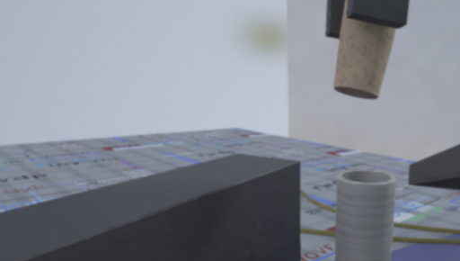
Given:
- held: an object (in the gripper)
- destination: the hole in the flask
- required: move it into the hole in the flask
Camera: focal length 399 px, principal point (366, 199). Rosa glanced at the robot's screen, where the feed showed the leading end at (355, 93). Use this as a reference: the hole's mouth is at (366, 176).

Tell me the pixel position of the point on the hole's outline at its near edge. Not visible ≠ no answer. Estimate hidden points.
(366, 182)
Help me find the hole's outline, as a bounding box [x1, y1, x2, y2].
[341, 170, 391, 182]
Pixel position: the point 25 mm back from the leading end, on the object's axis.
(369, 25)
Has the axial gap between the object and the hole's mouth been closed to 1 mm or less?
no
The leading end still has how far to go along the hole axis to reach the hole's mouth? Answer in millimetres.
31.9 mm
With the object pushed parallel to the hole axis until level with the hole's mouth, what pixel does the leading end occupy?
(353, 177)
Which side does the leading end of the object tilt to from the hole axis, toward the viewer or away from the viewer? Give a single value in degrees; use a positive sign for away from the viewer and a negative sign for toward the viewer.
-12.8
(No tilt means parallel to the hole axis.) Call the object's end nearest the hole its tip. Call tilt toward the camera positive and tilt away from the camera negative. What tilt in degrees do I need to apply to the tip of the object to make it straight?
-12.8°
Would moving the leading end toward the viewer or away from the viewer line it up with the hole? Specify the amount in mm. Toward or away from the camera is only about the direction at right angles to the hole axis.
away, 2.3 mm
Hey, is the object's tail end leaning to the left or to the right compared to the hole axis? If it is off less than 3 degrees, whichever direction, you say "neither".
right
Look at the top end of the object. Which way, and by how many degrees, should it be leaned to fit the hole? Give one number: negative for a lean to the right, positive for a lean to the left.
+8.9°
